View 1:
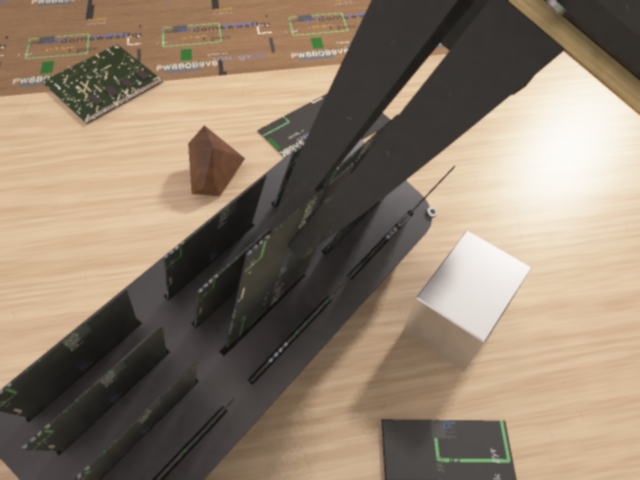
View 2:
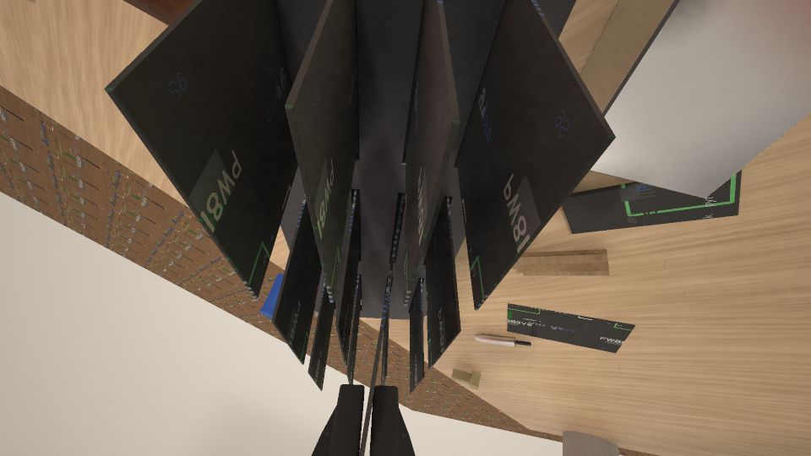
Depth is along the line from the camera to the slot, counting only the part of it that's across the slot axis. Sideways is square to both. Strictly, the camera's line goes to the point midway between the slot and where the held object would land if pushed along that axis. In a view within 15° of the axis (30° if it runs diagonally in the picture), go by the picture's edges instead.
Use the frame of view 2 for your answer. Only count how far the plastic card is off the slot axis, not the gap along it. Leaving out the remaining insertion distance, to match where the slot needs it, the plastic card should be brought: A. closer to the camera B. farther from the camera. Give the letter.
B
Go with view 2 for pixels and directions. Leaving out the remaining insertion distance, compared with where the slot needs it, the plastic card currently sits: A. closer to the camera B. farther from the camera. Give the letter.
A
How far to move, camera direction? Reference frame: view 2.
1.4 mm away from the camera.
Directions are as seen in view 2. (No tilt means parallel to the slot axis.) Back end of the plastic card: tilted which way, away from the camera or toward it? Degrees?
Toward the camera, 6°
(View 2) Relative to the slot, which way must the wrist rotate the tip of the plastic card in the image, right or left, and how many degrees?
Left, 6 degrees
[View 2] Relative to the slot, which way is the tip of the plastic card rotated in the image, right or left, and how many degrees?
Right, 6 degrees
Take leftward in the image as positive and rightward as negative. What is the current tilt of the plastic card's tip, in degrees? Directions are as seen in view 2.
-6°
